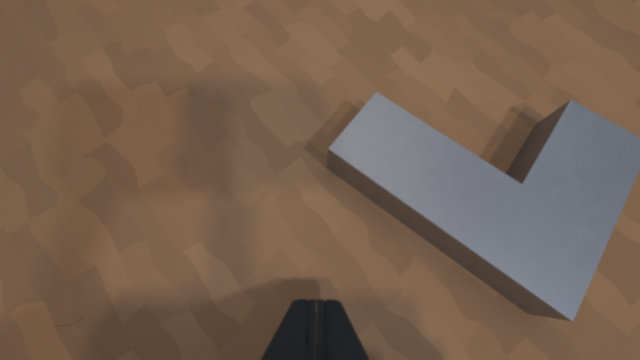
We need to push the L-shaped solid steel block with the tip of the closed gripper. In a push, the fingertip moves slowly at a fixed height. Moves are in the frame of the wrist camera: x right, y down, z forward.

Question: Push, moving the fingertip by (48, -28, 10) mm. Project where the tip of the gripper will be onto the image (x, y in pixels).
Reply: (456, 209)

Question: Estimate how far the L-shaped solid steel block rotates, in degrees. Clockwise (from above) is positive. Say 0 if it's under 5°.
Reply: 0
